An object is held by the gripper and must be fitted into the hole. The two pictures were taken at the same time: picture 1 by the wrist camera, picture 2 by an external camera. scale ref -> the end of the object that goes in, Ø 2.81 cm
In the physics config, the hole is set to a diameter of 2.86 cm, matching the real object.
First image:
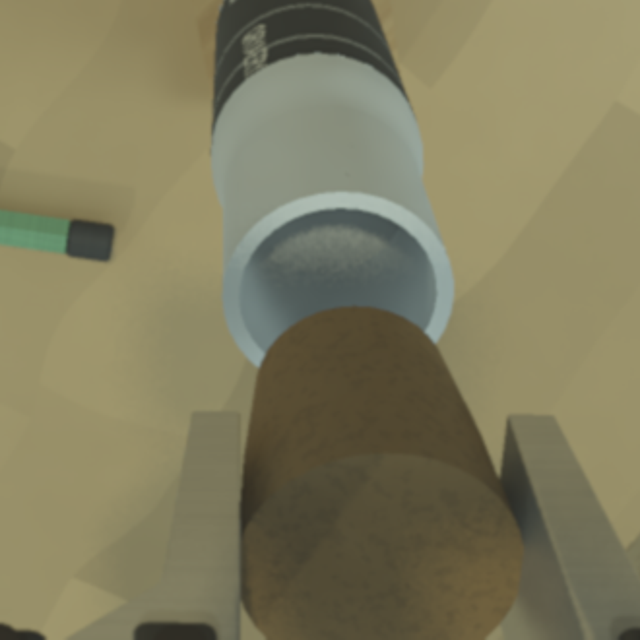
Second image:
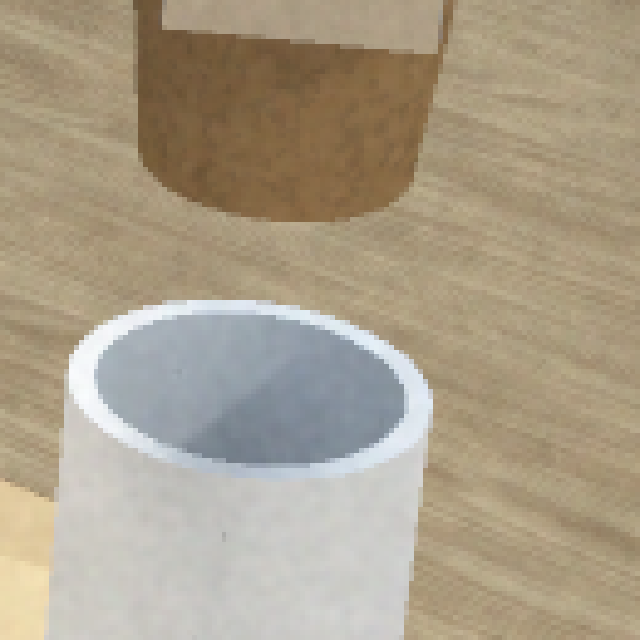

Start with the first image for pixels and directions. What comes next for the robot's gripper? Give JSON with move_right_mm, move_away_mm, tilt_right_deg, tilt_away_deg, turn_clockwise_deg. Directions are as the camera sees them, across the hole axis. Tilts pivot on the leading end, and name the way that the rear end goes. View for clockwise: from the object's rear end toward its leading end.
{"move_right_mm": 0.1, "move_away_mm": -0.1, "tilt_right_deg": 0, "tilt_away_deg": 0, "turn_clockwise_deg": 0}
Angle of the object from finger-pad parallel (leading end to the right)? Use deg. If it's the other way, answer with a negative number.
0
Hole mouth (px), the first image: (337, 296)
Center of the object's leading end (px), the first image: (351, 389)
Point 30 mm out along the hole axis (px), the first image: (357, 420)
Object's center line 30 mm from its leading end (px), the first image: (376, 553)
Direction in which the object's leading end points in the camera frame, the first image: [0.01, -0.41, 0.91]
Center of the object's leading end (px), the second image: (275, 159)
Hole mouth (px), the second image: (250, 386)
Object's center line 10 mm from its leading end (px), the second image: (286, 56)
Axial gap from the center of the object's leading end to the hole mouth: 23.1 mm
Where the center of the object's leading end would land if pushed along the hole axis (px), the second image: (251, 386)
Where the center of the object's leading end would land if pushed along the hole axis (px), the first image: (337, 297)
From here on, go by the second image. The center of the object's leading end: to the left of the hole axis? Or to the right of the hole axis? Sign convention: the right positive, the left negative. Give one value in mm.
0.1
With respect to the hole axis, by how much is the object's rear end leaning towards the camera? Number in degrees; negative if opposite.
0
